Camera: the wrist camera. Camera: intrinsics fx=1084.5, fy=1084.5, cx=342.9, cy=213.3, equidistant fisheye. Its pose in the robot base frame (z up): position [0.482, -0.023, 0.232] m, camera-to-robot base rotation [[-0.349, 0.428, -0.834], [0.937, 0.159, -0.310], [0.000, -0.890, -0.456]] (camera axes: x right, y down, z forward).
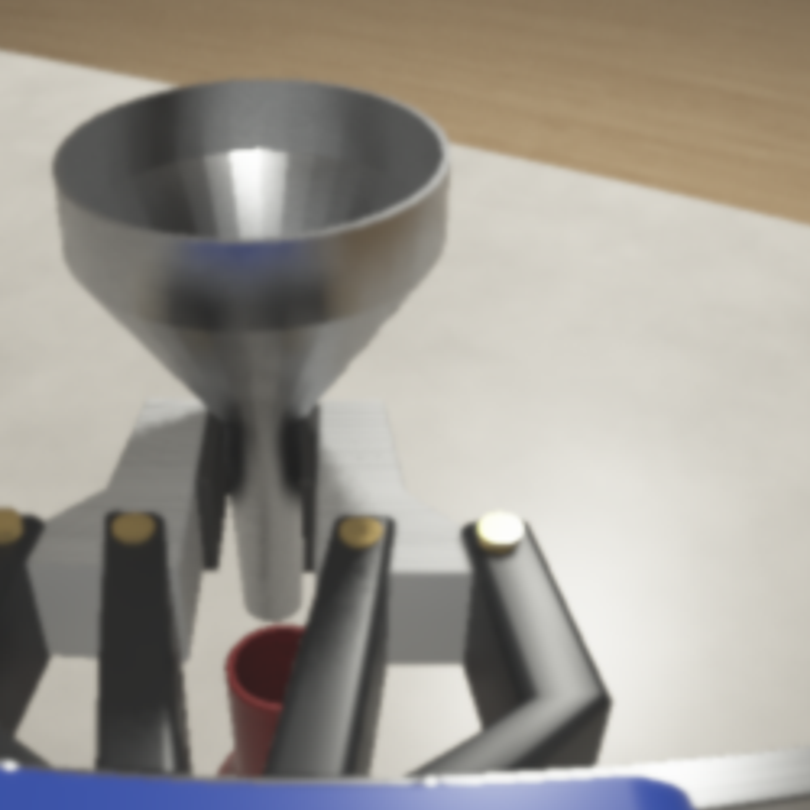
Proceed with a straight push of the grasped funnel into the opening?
Yes. It's lined up and straight, so push it straight in.
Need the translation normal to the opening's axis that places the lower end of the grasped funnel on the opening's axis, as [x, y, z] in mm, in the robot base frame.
[-0.1, 1.0, 0.0]
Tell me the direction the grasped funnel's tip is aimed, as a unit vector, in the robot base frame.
[0.00, 0.00, -1.00]
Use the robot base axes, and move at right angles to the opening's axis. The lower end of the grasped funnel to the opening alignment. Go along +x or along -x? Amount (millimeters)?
0 mm
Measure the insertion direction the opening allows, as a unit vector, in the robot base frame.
[0.00, 0.00, -1.00]
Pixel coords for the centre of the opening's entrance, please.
(283, 665)
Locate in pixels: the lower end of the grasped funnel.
(273, 600)
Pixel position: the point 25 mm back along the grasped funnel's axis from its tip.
(265, 475)
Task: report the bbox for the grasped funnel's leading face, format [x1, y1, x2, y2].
[243, 579, 302, 622]
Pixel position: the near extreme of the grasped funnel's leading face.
(274, 622)
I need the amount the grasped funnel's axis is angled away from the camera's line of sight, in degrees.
42.5°
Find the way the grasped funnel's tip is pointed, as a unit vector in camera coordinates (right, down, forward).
[0.00, 0.89, 0.46]
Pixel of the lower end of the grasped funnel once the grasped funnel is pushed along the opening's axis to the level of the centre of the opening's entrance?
(277, 664)
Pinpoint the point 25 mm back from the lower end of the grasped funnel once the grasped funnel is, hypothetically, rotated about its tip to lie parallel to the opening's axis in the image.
(265, 475)
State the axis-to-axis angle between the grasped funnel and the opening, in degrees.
0.1°
